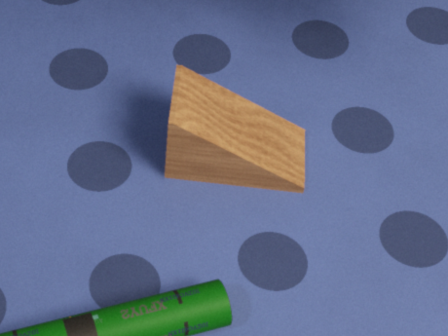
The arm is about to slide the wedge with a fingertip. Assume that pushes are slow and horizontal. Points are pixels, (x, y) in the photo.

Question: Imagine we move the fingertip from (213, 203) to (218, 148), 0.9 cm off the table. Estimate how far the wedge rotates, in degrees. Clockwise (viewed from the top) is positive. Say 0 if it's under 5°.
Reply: 0
